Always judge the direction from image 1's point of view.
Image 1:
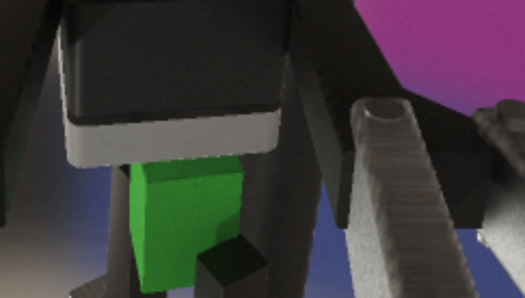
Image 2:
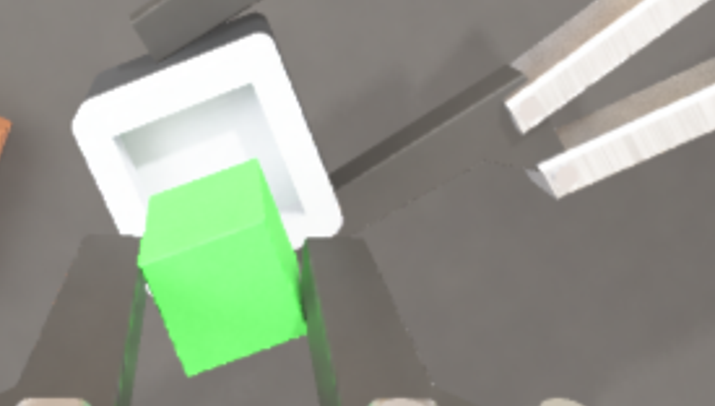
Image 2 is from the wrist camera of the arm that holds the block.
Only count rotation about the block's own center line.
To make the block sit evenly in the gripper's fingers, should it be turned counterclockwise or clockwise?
Counterclockwise
